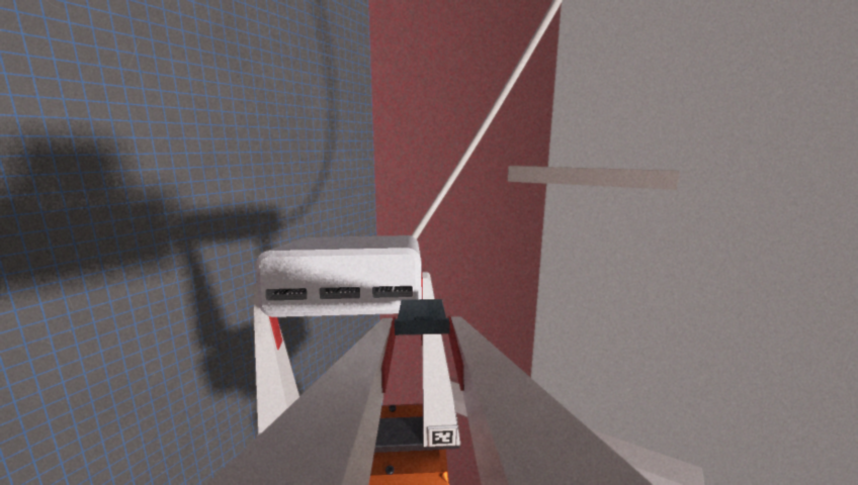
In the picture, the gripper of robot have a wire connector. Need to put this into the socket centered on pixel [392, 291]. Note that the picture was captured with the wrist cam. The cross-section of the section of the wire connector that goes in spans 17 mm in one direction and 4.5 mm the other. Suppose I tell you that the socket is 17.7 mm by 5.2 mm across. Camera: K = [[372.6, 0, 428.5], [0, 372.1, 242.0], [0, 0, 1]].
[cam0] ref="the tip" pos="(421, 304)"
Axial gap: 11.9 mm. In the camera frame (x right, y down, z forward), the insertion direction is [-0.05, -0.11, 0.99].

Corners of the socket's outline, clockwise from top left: (372, 286), (412, 285), (412, 296), (372, 298)
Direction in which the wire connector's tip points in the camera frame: [-0.02, -0.10, 0.99]
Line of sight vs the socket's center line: 14.3°
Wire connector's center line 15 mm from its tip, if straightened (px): (422, 315)
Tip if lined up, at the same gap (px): (391, 298)
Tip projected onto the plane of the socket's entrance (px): (420, 296)
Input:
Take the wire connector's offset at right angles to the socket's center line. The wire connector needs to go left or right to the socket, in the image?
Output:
Left
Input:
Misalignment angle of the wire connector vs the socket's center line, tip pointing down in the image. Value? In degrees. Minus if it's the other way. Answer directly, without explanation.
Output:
0.5
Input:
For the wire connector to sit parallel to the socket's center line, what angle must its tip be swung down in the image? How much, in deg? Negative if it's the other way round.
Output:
-0.5
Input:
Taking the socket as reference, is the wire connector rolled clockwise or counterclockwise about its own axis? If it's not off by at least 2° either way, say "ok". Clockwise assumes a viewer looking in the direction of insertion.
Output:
ok
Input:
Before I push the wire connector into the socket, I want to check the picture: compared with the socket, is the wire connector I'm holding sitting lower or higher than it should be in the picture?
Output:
lower
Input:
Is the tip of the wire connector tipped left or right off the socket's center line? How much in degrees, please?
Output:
1.2° right
